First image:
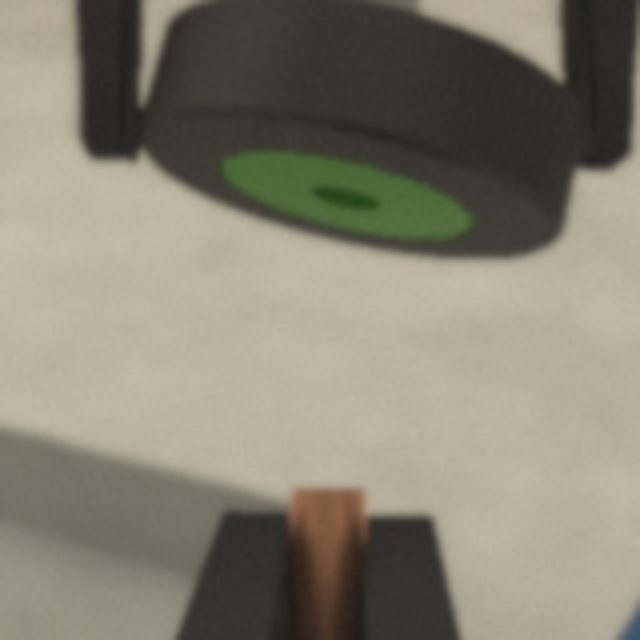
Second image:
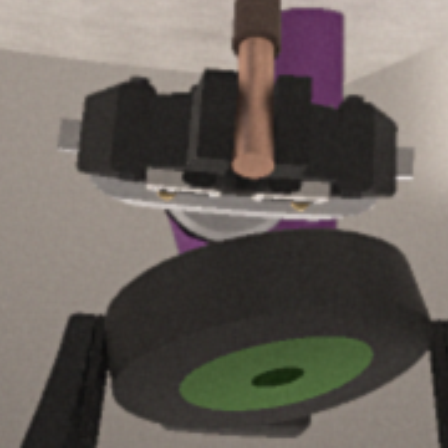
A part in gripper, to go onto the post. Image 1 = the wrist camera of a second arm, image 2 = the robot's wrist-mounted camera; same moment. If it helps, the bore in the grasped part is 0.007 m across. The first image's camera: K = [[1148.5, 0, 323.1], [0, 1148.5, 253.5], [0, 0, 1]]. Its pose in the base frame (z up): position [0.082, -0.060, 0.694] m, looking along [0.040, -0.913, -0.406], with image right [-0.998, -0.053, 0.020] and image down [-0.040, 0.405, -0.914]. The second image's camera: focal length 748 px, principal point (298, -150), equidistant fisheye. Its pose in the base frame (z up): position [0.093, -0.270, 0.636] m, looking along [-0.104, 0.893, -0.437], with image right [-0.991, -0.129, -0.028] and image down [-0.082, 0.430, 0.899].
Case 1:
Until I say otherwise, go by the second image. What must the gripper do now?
Tilt the part's rear end 12 deg left, pivoting on its leading end. Move the part 1 mm left and 3 mm away from the camera. Then push it straight on.
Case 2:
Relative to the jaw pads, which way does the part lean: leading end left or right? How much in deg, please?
left, 13 deg
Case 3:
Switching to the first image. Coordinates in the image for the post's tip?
(328, 488)
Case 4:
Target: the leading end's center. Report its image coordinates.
(345, 198)
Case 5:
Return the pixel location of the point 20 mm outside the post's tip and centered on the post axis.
(332, 268)
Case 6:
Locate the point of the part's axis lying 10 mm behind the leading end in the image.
(368, 103)
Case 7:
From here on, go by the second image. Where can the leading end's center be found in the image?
(260, 306)
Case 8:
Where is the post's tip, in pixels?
(253, 165)
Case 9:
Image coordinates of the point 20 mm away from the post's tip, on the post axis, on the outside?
(251, 270)
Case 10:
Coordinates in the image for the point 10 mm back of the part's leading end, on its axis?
(275, 370)
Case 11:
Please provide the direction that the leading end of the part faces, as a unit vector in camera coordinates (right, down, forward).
[-0.23, -0.48, 0.85]
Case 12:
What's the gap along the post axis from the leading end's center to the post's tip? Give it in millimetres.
28 mm
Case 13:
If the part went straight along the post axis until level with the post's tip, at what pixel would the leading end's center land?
(261, 154)
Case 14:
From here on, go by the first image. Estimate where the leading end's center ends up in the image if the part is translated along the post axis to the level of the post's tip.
(341, 488)
